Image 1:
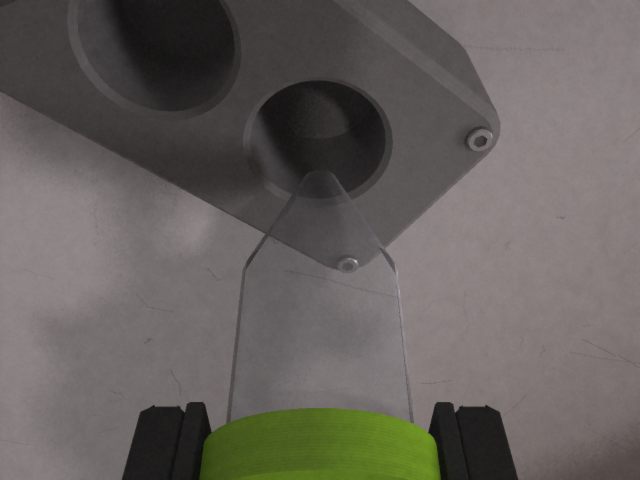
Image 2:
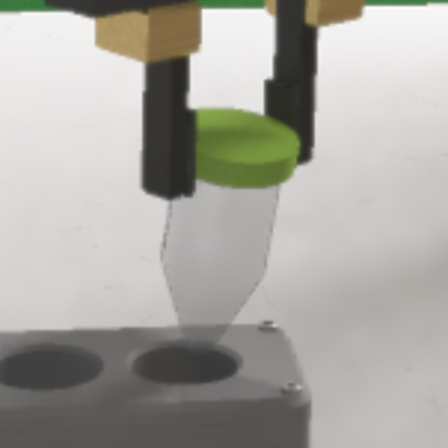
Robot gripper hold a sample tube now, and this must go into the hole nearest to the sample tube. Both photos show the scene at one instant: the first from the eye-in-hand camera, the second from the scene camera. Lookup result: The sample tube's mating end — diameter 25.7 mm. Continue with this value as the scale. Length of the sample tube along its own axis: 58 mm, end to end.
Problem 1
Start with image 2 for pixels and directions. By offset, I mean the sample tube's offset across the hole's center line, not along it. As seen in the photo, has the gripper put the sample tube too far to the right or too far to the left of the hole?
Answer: It has put it too far to the right.
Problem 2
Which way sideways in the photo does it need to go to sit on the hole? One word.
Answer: left
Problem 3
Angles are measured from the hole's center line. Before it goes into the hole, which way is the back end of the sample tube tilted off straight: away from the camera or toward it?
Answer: The back end is tilted 7° toward the camera.
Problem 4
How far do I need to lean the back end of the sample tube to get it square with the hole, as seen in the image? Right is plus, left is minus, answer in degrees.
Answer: -7°
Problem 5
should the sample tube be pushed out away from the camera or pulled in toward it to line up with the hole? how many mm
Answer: pushed out away from the camera, 3.0 mm
